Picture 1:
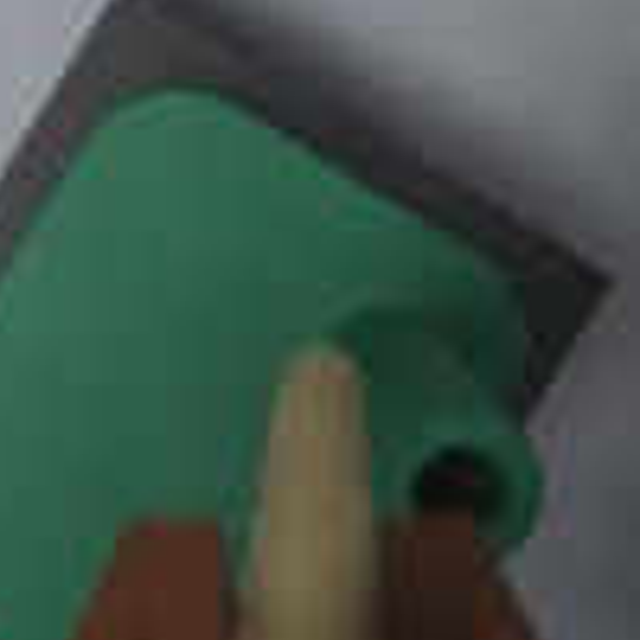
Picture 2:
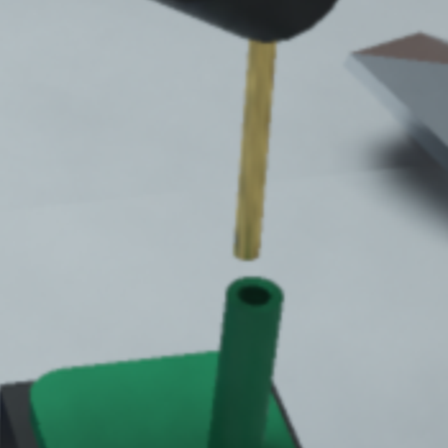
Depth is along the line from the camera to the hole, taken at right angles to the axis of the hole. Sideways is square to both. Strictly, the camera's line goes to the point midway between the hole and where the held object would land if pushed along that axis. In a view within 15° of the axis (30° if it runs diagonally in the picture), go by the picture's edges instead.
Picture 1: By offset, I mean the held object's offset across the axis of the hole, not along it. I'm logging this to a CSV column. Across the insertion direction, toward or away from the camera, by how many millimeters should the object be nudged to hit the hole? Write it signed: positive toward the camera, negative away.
-14.1
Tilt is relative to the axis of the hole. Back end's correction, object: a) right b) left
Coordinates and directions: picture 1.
a
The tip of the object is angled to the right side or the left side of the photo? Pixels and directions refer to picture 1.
It is angled to the right side.
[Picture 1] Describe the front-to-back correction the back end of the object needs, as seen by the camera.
Leaning away from the camera
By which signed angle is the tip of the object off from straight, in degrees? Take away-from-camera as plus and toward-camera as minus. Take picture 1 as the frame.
+6°
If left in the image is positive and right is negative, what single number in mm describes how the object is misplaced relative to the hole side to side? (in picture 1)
+5.7 mm
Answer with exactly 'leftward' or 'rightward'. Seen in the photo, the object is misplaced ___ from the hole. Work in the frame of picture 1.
leftward
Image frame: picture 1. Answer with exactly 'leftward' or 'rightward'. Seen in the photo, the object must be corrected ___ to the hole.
rightward
